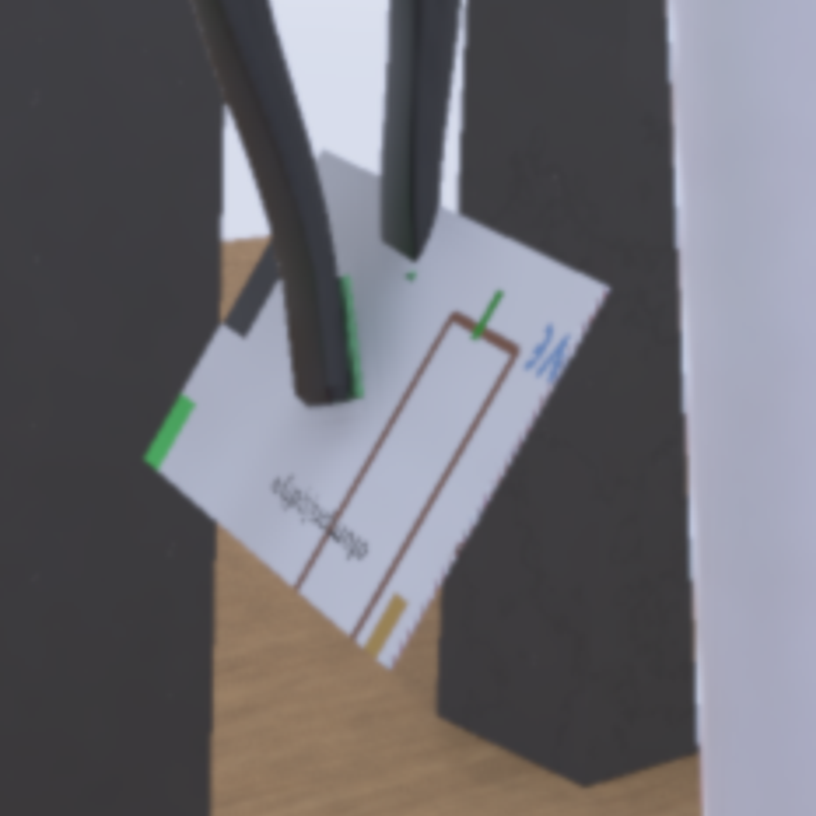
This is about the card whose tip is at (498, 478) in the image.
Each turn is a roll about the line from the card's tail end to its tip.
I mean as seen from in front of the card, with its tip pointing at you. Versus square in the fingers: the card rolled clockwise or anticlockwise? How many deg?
30° clockwise
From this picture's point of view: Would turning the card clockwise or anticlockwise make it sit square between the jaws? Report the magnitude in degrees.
30° anticlockwise
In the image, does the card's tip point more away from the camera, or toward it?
toward
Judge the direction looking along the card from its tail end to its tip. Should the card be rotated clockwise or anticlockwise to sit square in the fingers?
clockwise
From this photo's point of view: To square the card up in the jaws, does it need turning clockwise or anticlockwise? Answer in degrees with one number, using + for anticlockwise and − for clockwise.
30
